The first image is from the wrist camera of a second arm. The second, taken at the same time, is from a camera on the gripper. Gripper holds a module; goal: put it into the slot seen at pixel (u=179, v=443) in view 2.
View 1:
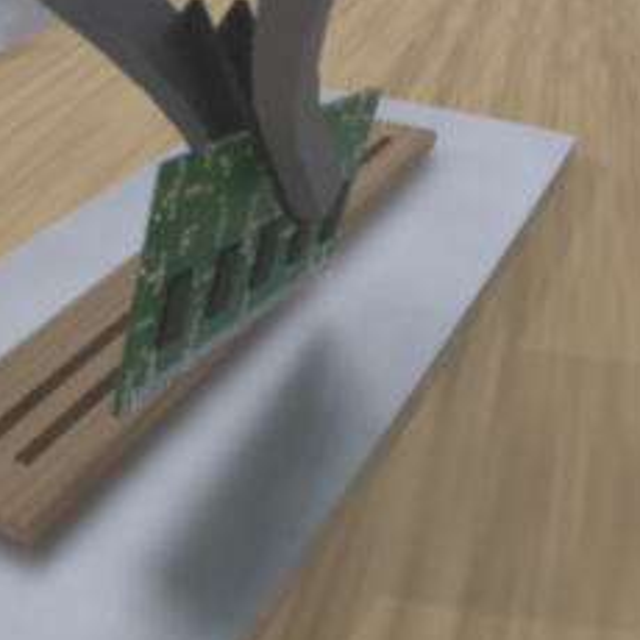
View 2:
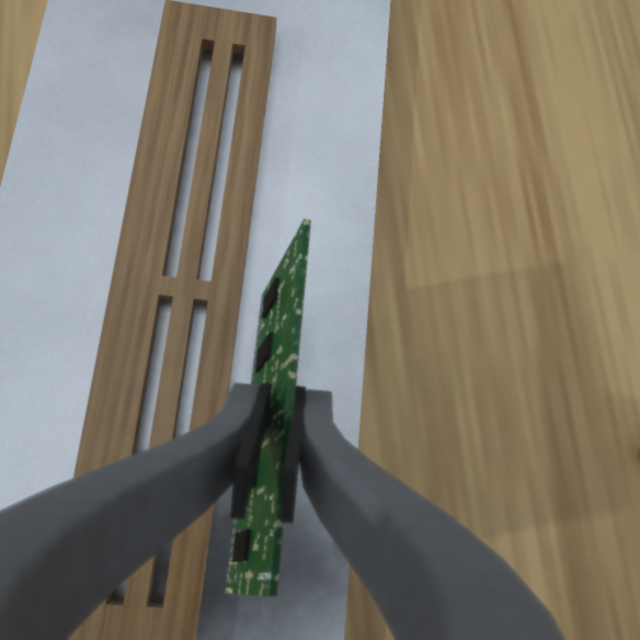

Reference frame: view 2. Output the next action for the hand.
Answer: Swing the module's back end 12.5° to the left and 7.7° toward the bottom of the picture, pivoting on its leading end. Shift the module 17 mm to the left and 3 mm toward the bottom of the picture. Then push it straight in.

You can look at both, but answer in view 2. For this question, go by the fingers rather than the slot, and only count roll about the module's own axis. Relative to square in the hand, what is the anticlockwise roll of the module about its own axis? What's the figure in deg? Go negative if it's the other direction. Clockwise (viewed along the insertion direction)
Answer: 0.7
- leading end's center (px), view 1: [237, 330]
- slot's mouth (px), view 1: [150, 345]
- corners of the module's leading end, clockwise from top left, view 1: [117, 411], [317, 269], [324, 272], [125, 416]
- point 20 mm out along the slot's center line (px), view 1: [140, 251]
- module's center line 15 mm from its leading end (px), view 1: [257, 257]
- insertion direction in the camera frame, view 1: [0.04, 0.80, 0.60]
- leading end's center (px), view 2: [248, 430]
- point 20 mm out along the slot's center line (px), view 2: [167, 437]
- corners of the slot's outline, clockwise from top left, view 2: [193, 298], [208, 300], [163, 607], [146, 606]
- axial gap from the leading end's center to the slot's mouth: 6 mm
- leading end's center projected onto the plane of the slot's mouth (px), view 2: [248, 431]
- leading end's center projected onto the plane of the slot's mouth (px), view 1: [238, 357]

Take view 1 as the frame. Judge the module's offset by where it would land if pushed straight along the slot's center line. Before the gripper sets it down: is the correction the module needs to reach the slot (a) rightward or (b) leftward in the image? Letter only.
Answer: b

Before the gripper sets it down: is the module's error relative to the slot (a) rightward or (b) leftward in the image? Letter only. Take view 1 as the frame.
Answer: a
